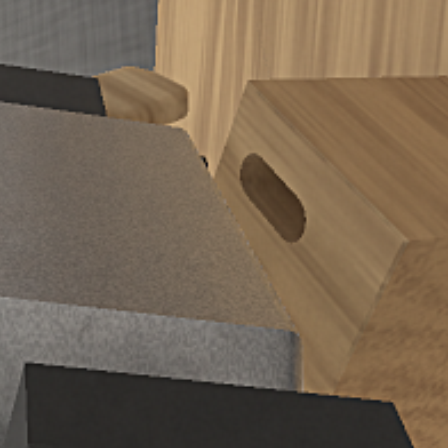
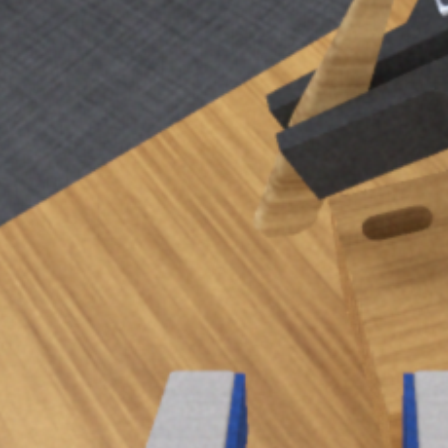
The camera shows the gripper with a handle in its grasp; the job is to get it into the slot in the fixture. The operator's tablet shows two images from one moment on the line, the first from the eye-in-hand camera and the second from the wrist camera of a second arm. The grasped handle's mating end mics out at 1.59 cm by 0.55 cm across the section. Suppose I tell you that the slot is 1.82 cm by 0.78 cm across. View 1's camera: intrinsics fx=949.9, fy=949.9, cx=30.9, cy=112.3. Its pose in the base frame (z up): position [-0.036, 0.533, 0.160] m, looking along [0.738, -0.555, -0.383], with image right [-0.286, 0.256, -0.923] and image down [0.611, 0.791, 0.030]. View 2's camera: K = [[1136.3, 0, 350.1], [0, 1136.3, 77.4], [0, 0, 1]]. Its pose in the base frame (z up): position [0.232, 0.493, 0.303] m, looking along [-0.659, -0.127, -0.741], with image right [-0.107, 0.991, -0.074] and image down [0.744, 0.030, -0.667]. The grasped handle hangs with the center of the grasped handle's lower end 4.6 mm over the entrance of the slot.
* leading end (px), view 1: (168, 87)
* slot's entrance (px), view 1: (271, 196)
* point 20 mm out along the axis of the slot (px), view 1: (160, 205)
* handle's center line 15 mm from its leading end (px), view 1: (110, 106)
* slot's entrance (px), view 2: (397, 222)
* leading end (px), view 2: (279, 231)
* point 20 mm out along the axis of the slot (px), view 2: (393, 174)
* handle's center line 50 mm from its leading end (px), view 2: (337, 90)
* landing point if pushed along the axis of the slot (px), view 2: (282, 241)
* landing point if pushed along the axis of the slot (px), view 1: (190, 87)

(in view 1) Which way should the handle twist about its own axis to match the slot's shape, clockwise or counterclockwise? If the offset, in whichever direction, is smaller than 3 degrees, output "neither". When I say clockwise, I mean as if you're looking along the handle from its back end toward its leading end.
clockwise

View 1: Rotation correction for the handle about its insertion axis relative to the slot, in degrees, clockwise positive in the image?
+6

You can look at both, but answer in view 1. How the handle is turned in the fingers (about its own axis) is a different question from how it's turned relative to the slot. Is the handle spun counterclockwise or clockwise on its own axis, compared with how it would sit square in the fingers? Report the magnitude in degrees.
counterclockwise, 6 degrees

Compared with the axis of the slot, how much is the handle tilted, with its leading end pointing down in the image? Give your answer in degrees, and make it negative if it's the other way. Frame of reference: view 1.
-13

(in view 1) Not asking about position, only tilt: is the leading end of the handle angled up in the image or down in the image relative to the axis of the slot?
up

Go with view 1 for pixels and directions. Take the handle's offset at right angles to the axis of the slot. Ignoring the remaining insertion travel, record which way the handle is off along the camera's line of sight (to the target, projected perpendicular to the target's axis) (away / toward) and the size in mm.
Away, 22 mm

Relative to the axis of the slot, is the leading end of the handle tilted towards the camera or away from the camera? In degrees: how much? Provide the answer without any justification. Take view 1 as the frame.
away, 18 degrees

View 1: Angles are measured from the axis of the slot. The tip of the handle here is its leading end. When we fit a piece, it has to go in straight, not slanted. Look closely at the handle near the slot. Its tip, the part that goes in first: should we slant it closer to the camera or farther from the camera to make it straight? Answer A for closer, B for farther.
A

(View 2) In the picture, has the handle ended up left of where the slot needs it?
Yes

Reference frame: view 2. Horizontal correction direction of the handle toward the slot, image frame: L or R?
R
